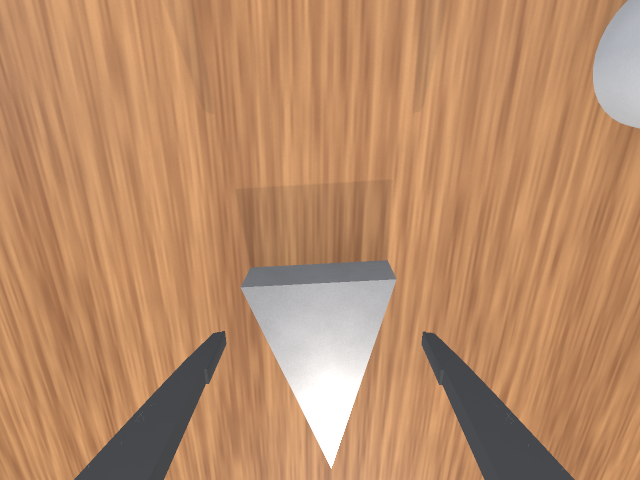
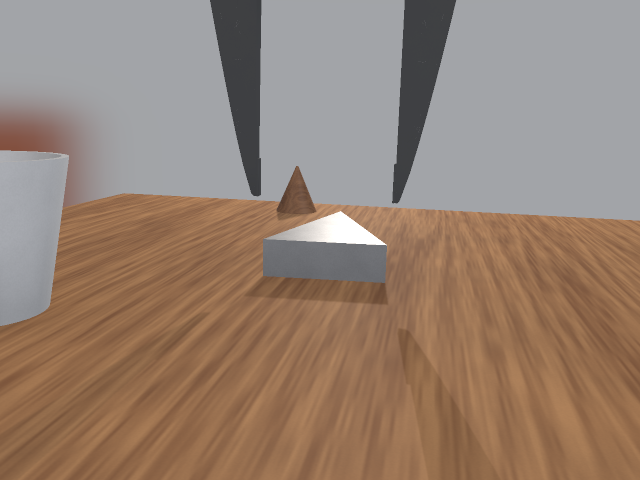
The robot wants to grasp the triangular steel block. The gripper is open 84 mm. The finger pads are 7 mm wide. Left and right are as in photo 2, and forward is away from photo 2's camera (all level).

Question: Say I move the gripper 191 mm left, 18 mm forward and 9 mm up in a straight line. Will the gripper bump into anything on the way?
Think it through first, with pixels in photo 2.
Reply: Path of the gripper's tip: [324, 199] to [30, 172]
Height above the table: 48 mm to 58 mm
Nothing is in the way.
Answer: No
